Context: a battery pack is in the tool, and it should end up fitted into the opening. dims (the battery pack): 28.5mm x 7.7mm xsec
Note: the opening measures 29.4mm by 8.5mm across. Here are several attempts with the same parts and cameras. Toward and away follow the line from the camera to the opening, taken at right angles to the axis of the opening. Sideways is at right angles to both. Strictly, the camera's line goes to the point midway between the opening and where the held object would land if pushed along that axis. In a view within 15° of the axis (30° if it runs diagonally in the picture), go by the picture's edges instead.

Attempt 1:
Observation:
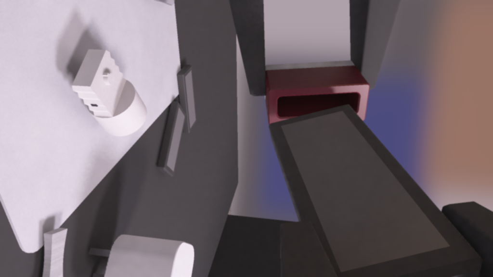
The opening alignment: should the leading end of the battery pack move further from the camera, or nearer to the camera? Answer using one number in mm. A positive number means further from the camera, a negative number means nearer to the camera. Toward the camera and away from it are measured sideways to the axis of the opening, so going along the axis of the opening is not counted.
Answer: -0.3
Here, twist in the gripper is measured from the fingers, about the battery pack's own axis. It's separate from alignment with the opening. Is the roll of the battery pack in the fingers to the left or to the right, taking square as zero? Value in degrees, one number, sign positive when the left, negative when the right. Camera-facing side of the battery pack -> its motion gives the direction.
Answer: 9.4
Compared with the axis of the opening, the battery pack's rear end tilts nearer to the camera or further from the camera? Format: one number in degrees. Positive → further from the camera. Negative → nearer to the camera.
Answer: -0.1
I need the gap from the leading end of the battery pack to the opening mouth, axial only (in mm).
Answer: 7.8 mm

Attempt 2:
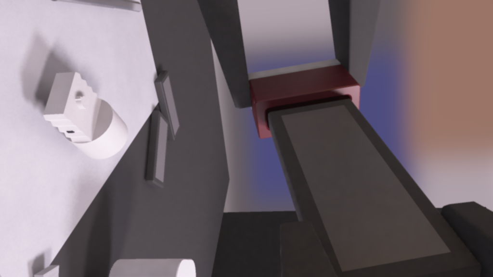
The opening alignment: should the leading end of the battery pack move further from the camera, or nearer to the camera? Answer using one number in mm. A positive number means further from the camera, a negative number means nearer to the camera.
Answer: -0.1
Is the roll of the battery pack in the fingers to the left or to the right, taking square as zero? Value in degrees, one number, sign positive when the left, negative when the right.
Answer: 4.7
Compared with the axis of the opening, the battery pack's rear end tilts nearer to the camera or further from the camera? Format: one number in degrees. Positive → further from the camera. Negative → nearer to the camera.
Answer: 0.0
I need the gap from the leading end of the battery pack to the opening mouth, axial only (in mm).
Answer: 0.2 mm

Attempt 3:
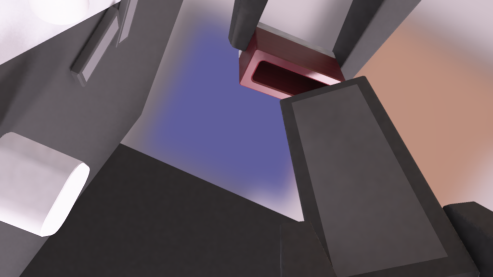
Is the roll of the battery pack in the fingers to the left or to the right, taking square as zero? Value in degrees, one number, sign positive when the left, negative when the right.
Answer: 16.0
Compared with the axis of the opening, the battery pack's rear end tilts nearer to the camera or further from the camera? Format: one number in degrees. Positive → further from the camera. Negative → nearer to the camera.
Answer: 0.8
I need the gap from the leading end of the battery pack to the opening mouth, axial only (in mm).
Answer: 8.9 mm

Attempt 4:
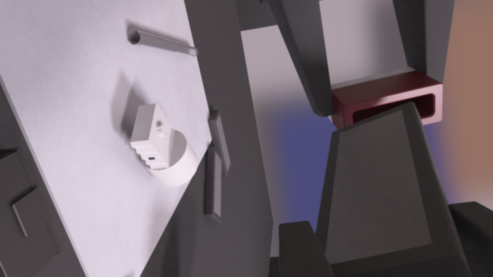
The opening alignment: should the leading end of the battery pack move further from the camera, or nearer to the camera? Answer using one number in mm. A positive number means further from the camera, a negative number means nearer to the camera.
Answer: 6.3
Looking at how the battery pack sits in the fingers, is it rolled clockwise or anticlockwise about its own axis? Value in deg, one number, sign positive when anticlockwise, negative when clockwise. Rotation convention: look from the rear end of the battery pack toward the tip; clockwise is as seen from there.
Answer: 28.9
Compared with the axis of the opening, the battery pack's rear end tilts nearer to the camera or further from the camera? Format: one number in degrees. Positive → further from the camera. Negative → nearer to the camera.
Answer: -12.8
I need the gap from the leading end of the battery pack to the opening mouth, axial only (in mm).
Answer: 6.2 mm

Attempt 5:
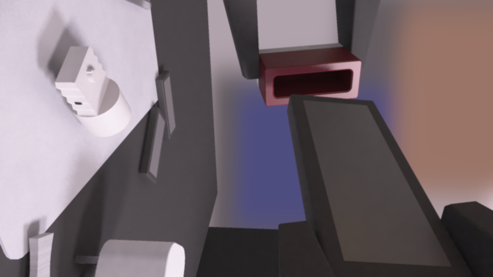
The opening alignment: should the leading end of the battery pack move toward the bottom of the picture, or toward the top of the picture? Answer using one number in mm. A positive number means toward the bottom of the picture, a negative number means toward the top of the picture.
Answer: -2.2
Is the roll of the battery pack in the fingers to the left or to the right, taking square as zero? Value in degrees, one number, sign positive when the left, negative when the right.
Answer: -7.7
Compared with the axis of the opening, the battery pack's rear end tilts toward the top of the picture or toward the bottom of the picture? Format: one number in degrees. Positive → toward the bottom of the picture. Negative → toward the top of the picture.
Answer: 6.6
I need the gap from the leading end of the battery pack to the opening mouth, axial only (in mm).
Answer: 14.4 mm

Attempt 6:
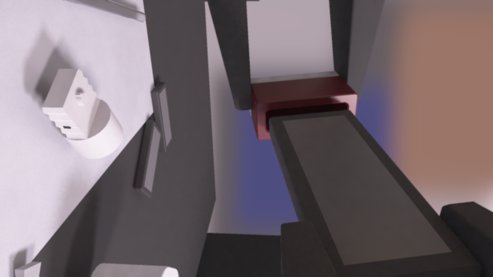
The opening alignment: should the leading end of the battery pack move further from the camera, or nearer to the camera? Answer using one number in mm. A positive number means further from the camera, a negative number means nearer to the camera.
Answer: 0.0
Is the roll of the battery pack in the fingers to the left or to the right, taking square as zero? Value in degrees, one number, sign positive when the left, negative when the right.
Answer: 0.0
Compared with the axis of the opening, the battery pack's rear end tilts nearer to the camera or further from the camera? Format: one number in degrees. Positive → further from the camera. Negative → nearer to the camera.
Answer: 0.0
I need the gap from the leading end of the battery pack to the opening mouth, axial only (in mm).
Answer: 3.1 mm

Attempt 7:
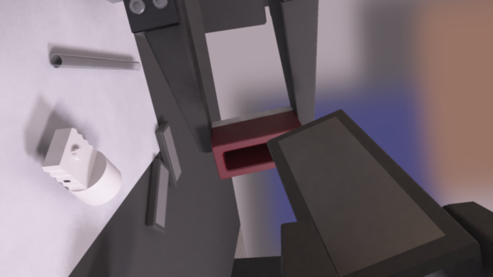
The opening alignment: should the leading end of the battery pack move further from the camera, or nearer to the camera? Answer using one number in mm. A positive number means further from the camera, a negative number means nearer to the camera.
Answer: 6.6
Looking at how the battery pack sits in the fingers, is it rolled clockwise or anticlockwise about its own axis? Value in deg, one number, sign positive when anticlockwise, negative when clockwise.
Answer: 19.5
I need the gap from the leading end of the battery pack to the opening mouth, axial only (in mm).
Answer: 9.5 mm

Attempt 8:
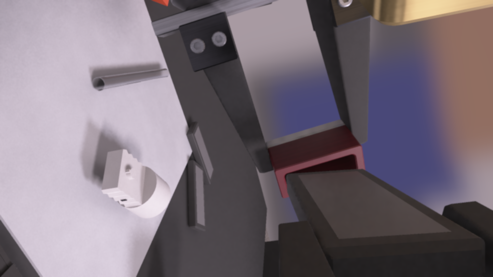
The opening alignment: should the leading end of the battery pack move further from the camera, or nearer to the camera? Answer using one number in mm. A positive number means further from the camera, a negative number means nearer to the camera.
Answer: 6.1
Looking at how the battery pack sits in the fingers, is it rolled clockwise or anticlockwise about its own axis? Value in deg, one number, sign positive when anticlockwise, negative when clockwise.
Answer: -1.1
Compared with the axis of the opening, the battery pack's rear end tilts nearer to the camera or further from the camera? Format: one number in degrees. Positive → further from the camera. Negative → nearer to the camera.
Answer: -23.3
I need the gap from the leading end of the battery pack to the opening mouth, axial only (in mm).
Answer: 13.0 mm
